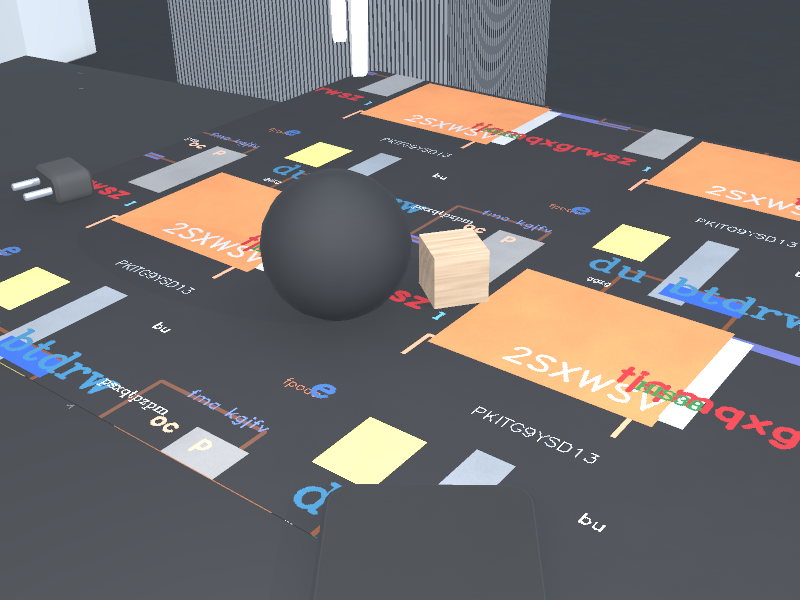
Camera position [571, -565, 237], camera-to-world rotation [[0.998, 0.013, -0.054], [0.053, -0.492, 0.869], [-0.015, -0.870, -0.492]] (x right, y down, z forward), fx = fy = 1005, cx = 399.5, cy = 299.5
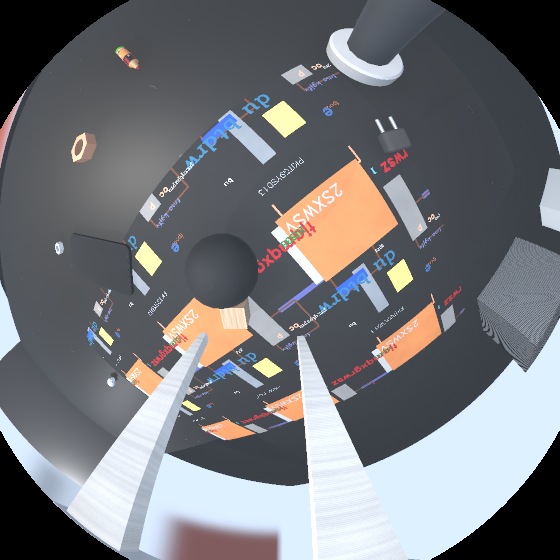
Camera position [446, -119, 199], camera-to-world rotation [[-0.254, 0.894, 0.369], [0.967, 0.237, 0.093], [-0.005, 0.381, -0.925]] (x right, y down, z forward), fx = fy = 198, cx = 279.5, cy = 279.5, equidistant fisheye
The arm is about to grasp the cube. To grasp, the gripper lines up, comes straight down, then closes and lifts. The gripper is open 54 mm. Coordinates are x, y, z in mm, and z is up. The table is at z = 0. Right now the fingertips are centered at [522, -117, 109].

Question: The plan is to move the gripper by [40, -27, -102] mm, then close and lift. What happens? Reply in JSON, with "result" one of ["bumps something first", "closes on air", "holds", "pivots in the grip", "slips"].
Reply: {"result": "holds"}

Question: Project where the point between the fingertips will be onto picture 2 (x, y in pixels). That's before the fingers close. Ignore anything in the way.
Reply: [233, 301]
